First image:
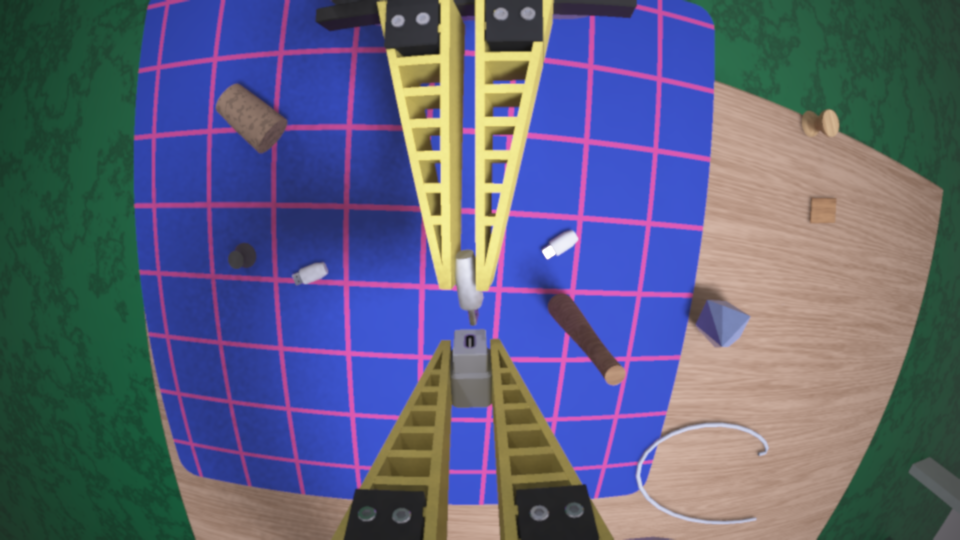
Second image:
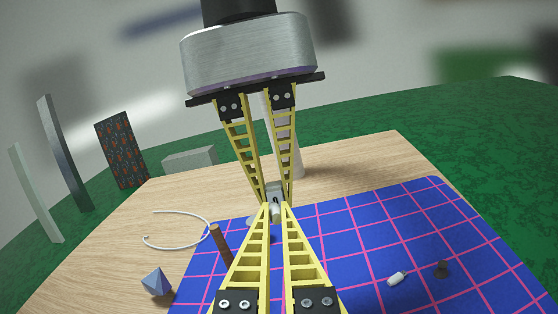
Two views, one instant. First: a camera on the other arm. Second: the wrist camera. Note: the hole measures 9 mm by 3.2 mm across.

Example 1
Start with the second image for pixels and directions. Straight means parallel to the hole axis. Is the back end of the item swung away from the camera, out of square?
No
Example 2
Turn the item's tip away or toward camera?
toward
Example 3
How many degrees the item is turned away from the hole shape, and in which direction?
8.9° clockwise
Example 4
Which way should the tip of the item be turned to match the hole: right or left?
Right
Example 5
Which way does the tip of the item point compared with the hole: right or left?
Left
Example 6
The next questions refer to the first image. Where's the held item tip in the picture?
(474, 319)
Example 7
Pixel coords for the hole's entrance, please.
(470, 341)
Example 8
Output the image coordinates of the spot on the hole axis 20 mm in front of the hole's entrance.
(468, 291)
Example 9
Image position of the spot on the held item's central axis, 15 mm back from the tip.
(468, 282)
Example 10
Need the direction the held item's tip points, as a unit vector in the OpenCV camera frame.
[0.12, 0.90, 0.42]
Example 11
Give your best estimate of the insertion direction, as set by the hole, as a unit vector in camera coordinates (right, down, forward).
[0.02, 0.93, 0.38]
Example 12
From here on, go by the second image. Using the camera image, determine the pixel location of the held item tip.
(273, 206)
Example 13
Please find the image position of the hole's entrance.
(275, 202)
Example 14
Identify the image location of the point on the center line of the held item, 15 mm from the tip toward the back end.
(275, 213)
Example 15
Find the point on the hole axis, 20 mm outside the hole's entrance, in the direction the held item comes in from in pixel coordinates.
(275, 213)
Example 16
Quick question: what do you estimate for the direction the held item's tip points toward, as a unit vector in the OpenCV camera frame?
[-0.11, -0.13, 0.99]
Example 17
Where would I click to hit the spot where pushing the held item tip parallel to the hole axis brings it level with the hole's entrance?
(273, 202)
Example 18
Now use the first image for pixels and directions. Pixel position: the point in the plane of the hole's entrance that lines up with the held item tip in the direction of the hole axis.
(475, 341)
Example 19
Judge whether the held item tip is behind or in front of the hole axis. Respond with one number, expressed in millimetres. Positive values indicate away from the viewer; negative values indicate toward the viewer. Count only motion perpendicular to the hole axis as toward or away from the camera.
-0.6
